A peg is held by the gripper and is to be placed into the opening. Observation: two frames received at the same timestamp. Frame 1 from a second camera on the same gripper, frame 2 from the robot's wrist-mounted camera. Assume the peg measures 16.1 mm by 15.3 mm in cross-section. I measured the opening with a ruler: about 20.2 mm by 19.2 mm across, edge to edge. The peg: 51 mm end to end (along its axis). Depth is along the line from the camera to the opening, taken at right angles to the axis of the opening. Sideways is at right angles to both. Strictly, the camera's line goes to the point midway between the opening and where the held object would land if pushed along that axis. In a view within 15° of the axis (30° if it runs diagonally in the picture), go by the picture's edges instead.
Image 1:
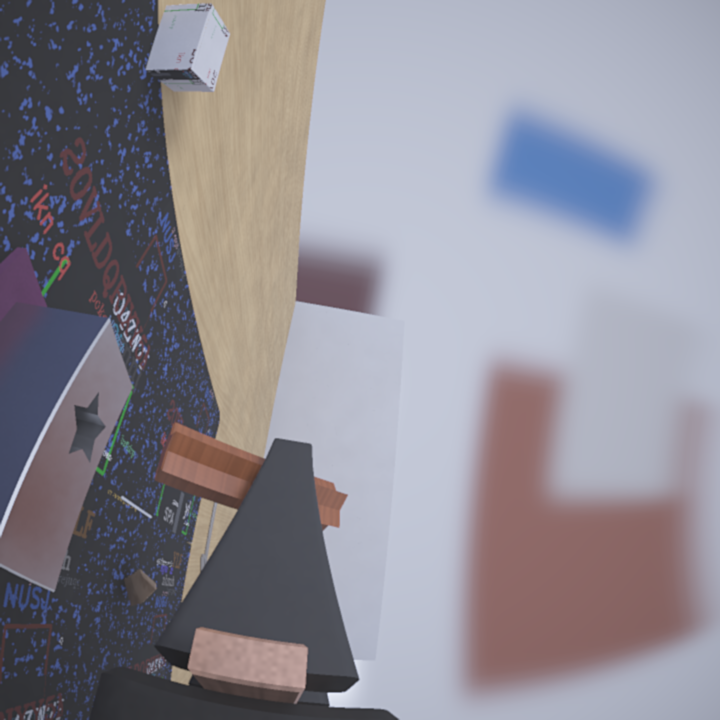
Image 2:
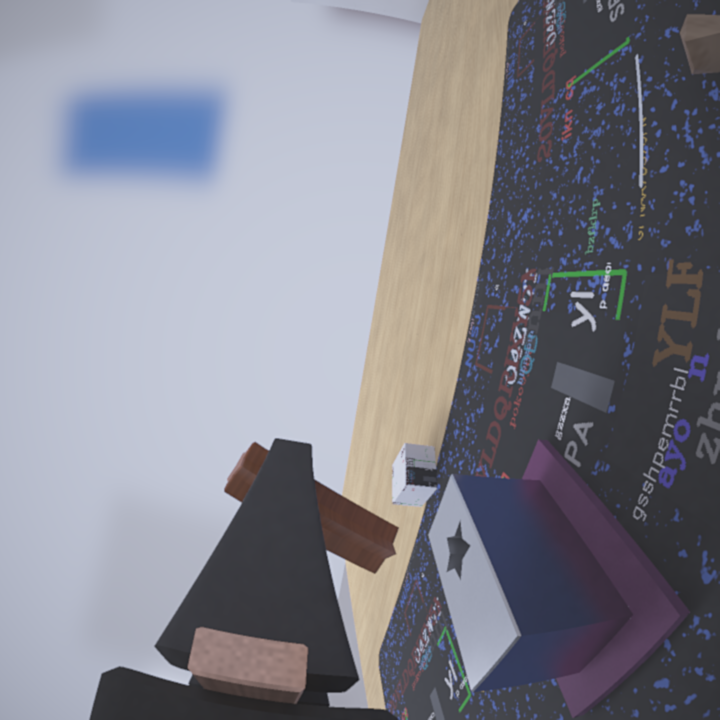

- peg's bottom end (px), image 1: [164, 450]
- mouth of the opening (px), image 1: [87, 428]
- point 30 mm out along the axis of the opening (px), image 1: [188, 453]
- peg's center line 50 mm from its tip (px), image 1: [330, 508]
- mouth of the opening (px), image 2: [456, 551]
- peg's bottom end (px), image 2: [384, 549]
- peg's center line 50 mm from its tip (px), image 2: [239, 467]
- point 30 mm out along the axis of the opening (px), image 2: [364, 545]
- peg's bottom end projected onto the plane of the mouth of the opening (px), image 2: [456, 553]
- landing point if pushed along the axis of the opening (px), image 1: [86, 430]
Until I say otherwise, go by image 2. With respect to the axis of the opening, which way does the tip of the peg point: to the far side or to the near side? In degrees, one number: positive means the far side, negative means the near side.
18
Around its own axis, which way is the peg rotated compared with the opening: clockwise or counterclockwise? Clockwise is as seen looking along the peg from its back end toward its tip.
clockwise
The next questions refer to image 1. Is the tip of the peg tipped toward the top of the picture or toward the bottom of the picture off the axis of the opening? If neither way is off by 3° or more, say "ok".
up
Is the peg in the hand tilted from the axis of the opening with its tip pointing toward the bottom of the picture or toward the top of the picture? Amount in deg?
up, 9°
